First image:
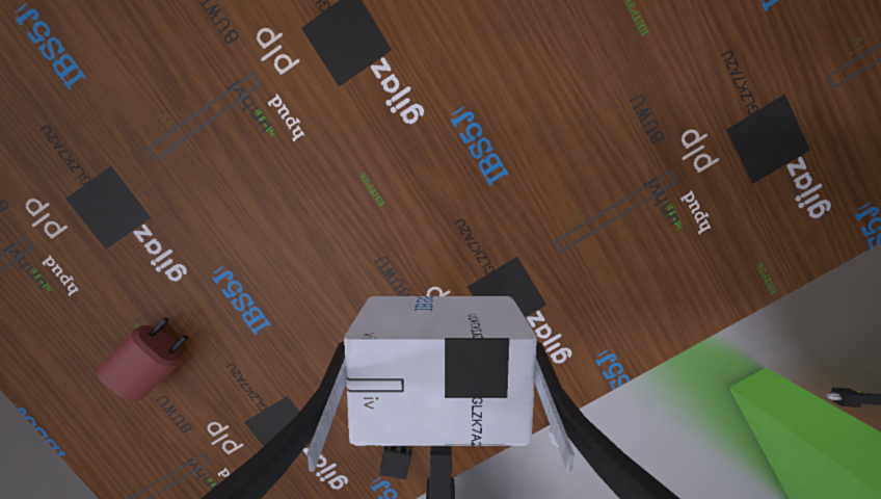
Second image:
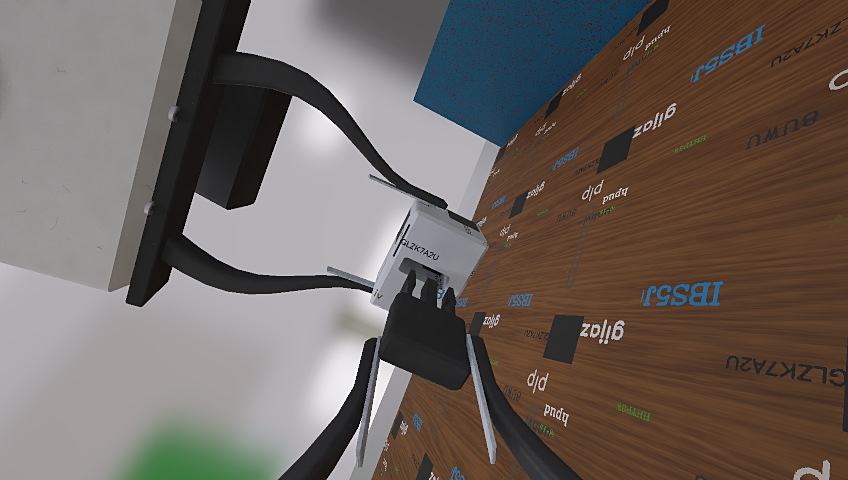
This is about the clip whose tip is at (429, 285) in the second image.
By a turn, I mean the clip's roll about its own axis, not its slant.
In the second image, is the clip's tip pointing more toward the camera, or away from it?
away
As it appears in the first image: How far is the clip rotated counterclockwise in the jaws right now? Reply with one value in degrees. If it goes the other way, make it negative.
27
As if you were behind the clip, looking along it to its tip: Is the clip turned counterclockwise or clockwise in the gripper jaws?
clockwise
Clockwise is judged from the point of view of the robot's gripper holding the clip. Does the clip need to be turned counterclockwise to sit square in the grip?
yes
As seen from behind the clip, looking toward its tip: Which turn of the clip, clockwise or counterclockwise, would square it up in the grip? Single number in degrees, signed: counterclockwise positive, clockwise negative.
27
